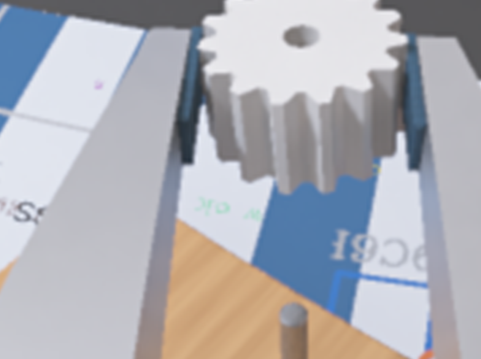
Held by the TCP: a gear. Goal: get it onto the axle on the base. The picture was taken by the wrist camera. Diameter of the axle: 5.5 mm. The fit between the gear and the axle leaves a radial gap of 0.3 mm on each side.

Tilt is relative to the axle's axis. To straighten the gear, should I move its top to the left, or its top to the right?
Top to the right

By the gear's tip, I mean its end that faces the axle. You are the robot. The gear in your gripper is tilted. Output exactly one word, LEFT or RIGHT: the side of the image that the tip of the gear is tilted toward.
RIGHT

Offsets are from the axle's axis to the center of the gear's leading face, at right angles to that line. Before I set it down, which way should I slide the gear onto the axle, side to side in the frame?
Left

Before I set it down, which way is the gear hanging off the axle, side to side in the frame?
Right

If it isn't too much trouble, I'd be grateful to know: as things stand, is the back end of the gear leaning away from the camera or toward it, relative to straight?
Away

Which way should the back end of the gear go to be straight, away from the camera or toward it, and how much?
Toward the camera, 5 degrees.

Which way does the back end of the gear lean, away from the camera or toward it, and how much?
Away from the camera, 5 degrees.

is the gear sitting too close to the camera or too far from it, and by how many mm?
too far from the camera, 15.3 mm

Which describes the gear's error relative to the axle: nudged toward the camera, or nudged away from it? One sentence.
It's nudged away from the camera.

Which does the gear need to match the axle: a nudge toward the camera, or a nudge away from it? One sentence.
It needs a nudge toward the camera.
